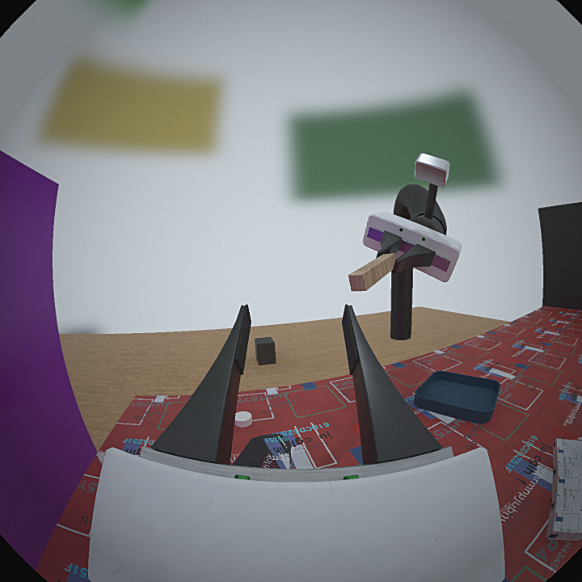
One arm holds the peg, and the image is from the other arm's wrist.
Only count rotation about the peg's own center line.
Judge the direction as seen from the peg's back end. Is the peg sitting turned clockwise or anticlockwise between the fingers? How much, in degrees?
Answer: clockwise, 28°
